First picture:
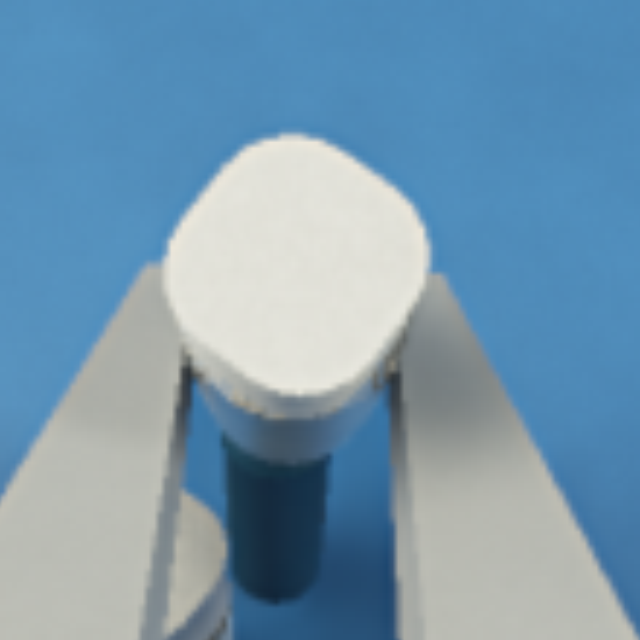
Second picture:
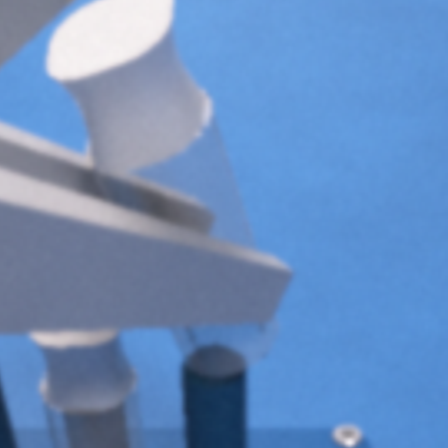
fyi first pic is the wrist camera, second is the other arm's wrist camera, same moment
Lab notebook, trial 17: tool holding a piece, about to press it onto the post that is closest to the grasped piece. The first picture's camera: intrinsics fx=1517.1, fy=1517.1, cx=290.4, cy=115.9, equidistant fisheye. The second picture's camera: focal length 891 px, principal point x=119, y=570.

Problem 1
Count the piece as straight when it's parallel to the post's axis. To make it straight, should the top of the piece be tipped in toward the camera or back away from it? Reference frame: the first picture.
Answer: It should be tipped 17.9 degrees back away from the camera.
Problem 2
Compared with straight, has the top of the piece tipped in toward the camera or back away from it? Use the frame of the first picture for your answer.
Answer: It has tipped 17.9 degrees in toward the camera.
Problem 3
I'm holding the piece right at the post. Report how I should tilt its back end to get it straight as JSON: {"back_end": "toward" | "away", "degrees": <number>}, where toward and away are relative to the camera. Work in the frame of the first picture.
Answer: {"back_end": "away", "degrees": 17.9}
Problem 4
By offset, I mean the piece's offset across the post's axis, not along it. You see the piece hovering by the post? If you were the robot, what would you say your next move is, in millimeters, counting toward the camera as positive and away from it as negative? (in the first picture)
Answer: +2.8 mm
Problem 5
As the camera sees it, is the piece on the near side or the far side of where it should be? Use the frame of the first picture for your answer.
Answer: the far side
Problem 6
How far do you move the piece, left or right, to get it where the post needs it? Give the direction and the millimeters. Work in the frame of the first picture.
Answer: 1.2 mm left
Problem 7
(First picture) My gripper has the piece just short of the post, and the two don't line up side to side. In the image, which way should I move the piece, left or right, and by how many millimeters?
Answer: Left, 1.2 mm
